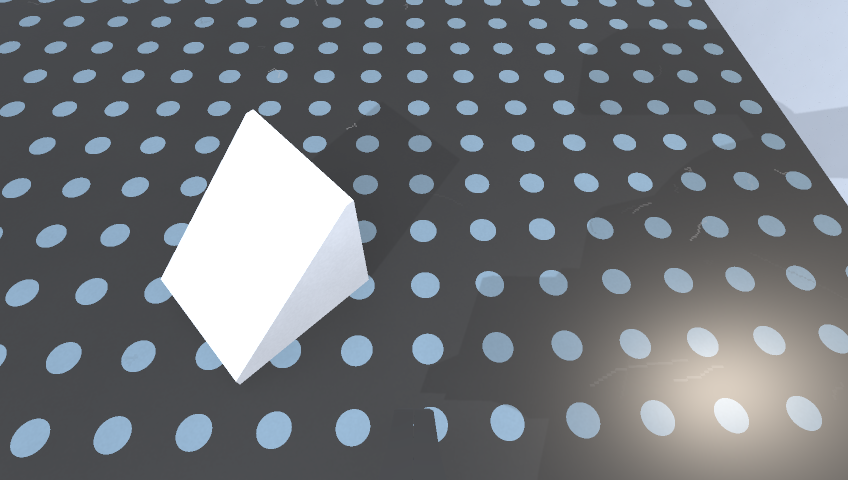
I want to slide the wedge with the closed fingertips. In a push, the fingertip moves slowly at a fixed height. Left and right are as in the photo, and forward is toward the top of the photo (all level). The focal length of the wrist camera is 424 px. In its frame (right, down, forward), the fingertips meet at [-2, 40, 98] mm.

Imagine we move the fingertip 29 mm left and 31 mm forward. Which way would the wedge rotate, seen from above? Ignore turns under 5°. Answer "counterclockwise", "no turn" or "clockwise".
no turn
